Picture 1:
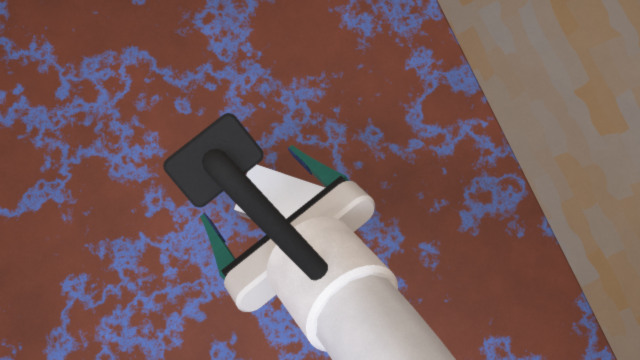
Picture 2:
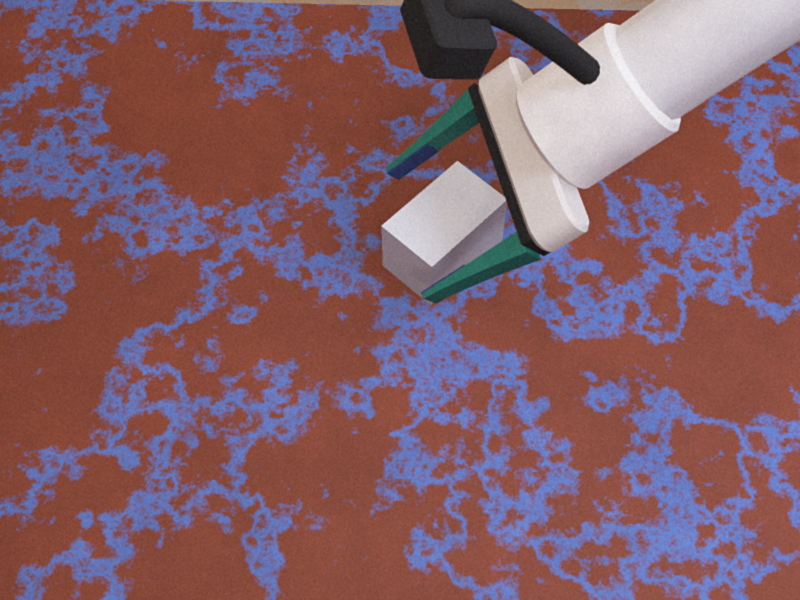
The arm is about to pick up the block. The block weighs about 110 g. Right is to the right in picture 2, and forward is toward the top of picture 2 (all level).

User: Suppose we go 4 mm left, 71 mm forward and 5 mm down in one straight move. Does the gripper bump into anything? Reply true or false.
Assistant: true
